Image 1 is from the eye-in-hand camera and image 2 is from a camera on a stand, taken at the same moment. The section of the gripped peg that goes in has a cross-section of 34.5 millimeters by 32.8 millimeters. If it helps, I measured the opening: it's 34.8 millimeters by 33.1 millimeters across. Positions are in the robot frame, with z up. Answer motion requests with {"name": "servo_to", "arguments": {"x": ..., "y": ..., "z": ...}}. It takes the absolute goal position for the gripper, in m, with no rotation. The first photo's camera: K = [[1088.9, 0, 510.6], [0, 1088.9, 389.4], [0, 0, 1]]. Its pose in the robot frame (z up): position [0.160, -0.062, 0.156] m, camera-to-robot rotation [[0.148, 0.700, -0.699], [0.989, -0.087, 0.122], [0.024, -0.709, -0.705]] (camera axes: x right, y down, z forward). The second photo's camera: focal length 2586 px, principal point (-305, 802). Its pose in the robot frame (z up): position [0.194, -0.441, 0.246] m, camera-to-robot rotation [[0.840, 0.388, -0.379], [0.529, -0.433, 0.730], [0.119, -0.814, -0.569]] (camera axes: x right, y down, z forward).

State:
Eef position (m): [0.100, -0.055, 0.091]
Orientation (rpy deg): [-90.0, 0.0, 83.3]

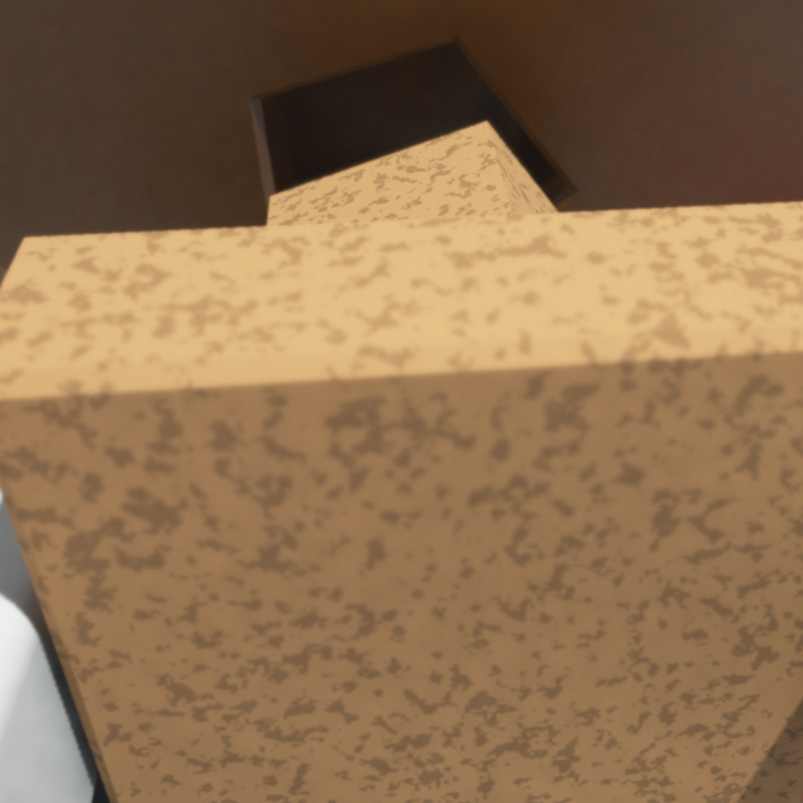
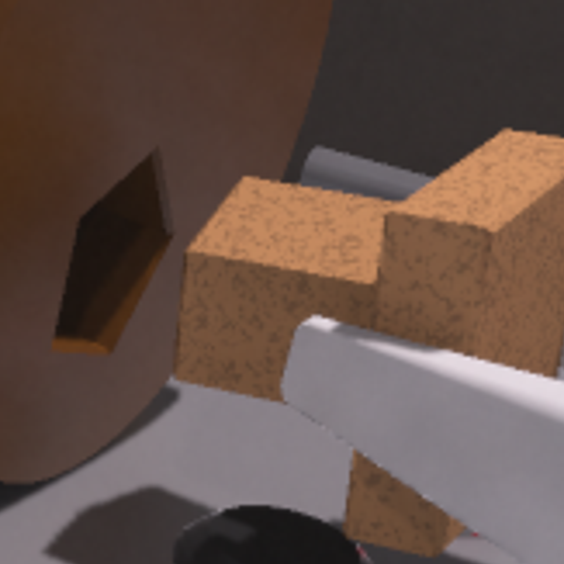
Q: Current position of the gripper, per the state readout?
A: [0.100, -0.055, 0.091]
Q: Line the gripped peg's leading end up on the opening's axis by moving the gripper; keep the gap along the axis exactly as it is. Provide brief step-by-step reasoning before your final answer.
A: Now at [0.100, -0.055, 0.091]
Move by [0.000, -0.003, 0.000]
x: 0.100 + 0.000 = 0.100
y: -0.055 - 0.003 = -0.058
z: 0.091 + 0.000 = 0.091
=> {"name": "servo_to", "arguments": {"x": 0.100, "y": -0.058, "z": 0.091}}
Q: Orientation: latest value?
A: [-90.0, 0.0, 83.3]
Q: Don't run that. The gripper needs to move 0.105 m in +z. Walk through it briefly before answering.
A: Now at [0.100, -0.055, 0.091]
Move by [0.000, 0.000, 0.105]
x: 0.100 + 0.000 = 0.100
y: -0.055 + 0.000 = -0.055
z: 0.091 + 0.105 = 0.196
=> {"name": "servo_to", "arguments": {"x": 0.100, "y": -0.055, "z": 0.196}}
